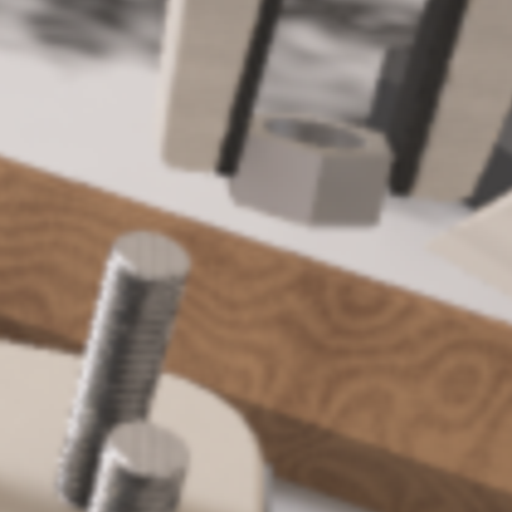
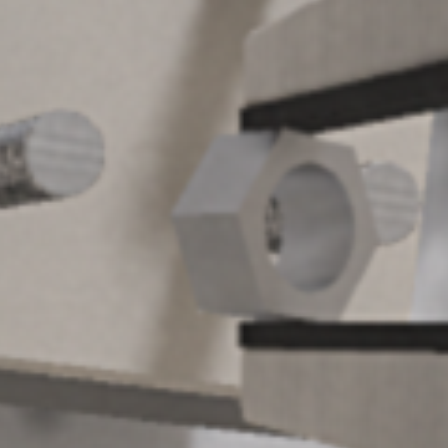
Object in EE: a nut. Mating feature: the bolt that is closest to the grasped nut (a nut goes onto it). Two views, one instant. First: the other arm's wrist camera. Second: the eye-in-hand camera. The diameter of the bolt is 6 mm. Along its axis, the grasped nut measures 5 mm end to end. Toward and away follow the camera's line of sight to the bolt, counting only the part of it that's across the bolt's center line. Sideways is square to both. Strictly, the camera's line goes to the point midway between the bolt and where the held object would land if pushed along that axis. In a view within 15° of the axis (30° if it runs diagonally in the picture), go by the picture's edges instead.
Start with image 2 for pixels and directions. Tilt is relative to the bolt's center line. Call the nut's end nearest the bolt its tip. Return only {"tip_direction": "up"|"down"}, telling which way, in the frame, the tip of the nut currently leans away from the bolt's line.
{"tip_direction": "up"}
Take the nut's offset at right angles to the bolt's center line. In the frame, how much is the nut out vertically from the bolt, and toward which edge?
6 mm, toward the bottom edge
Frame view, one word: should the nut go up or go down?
up
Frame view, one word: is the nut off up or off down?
down
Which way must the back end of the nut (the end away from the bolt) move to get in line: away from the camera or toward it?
Toward it
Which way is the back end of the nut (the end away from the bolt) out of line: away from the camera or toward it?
Away from the camera
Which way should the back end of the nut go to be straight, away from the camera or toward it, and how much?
Toward the camera, 18 degrees.
